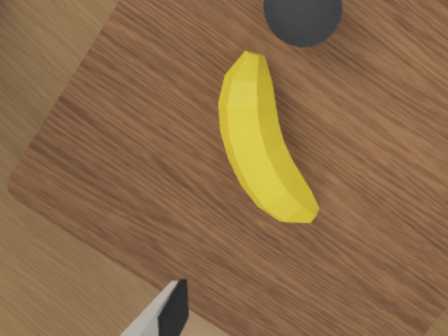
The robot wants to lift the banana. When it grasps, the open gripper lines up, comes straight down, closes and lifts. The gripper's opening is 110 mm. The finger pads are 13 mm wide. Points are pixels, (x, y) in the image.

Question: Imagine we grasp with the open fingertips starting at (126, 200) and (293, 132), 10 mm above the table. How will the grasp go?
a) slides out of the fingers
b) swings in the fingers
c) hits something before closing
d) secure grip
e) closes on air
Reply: d
